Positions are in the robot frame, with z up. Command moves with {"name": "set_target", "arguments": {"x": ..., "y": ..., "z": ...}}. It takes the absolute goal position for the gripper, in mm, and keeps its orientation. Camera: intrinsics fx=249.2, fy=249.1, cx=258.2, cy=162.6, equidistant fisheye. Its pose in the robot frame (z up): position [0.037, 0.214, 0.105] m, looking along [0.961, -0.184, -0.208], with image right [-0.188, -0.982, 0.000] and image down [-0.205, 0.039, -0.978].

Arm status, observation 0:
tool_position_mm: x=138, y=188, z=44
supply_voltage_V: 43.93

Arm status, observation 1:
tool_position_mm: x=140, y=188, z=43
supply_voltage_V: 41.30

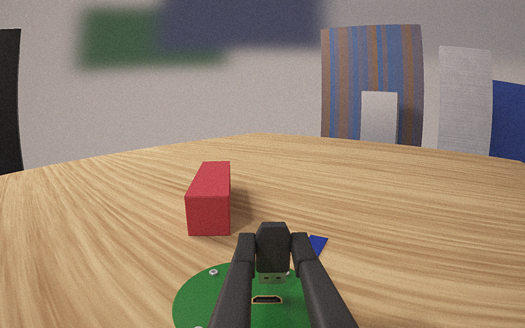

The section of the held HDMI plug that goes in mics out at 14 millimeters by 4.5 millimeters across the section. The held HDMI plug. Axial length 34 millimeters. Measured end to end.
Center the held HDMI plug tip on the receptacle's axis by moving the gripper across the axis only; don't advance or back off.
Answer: {"name": "set_target", "arguments": {"x": 135, "y": 192, "z": 43}}
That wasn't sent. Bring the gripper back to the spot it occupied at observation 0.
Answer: {"name": "set_target", "arguments": {"x": 138, "y": 188, "z": 44}}
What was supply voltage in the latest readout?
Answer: 41.30 V
